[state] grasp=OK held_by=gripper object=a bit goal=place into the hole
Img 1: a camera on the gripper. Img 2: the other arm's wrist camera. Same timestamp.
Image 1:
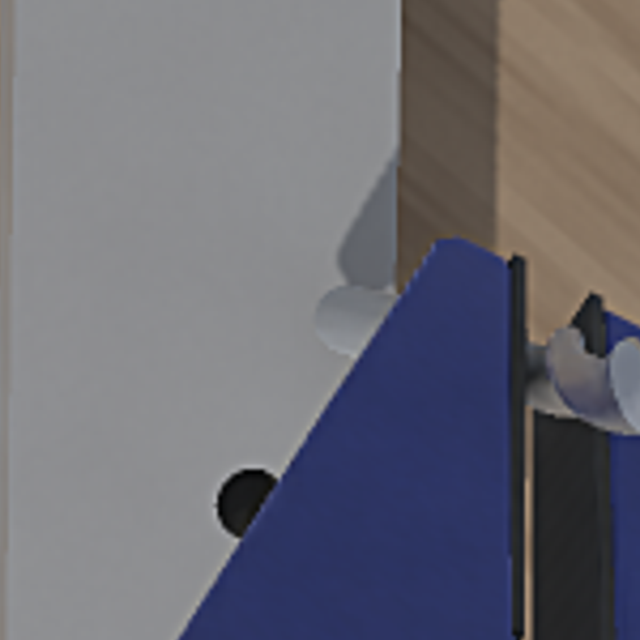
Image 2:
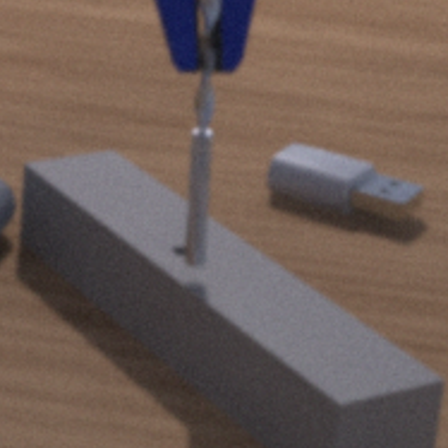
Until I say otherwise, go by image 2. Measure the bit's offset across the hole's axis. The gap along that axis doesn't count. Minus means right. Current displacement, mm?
-2 mm

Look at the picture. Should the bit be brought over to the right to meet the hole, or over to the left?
left

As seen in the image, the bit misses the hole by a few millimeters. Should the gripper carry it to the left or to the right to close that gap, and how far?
To the left, 2 mm

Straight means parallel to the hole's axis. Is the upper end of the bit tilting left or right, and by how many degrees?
Left, 2 degrees

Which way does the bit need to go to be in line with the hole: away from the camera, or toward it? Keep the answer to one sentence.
It needs to go away from the camera.

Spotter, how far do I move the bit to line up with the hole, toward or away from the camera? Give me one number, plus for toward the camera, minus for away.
-11 mm
